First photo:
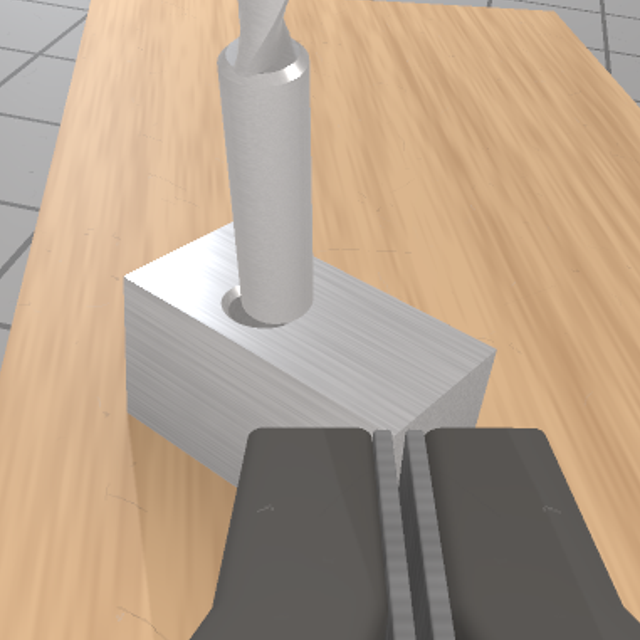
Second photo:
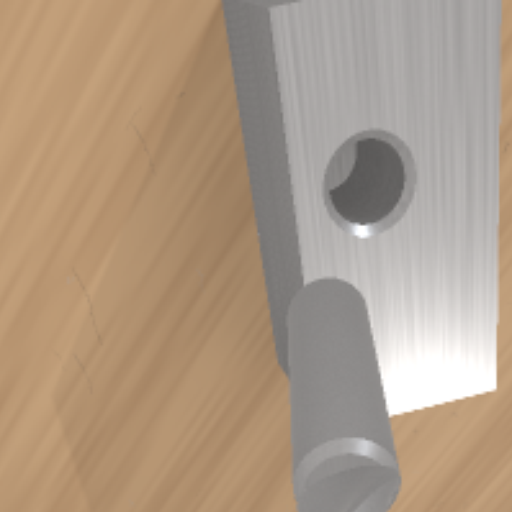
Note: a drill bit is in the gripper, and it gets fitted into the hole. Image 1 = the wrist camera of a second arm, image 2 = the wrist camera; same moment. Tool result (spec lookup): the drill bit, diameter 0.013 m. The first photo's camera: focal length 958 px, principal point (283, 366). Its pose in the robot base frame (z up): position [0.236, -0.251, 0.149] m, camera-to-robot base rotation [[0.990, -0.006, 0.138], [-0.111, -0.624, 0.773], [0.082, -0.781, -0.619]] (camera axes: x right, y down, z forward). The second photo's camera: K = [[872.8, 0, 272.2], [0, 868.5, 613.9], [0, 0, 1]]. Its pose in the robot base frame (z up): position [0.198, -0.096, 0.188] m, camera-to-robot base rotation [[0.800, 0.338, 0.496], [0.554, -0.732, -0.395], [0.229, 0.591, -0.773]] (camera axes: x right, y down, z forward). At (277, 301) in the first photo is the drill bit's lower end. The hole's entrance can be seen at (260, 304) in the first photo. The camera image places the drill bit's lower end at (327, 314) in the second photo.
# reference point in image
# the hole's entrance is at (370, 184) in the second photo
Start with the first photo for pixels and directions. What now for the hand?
Swing the drill bit's tail end 6° right and 13° to the far side, pivoting on its leading end. Move the drill bit 3.1 mm left and 19.1 mm to the far side. Then guide it straight in.
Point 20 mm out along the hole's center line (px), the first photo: (267, 219)
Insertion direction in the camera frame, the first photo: [-0.08, 0.78, 0.62]
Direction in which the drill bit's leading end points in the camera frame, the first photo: [0.04, 0.63, 0.77]
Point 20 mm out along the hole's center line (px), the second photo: (412, 212)
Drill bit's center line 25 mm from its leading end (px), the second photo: (335, 388)
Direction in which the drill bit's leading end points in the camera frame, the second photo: [0.00, -0.67, 0.74]
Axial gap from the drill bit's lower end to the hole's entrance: 14.2 mm
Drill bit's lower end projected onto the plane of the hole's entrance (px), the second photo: (304, 288)
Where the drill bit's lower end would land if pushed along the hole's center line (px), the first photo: (271, 363)
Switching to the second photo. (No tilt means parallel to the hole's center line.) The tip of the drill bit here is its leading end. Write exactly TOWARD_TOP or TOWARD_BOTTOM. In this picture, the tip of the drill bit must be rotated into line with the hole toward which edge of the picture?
TOWARD_BOTTOM
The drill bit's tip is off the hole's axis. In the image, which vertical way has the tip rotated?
Up
